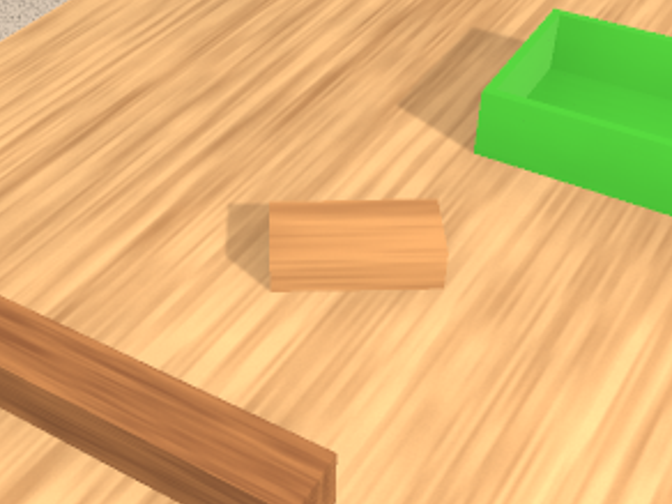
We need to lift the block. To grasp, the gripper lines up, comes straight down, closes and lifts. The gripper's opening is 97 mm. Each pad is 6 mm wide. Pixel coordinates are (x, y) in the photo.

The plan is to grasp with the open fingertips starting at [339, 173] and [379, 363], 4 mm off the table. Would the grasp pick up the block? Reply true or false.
true
